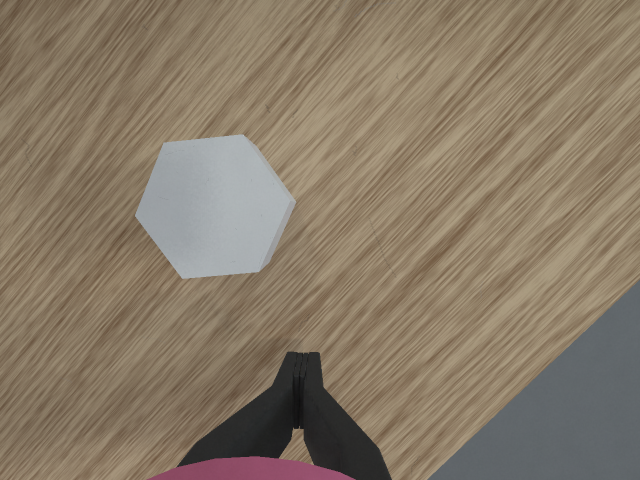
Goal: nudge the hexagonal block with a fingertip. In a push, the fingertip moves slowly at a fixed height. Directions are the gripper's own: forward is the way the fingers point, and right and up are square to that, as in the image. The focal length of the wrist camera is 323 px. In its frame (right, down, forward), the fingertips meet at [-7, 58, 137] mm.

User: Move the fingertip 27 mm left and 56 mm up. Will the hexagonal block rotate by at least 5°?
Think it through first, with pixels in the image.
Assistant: The push goes from [303, 375] to [238, 243].
In the image, it goes mostly up.
The center of mass is at [221, 208].
The push's line passes through the center of mass.
Pushing up, through the center of mass, slides it with almost no turn.
Answer: No.
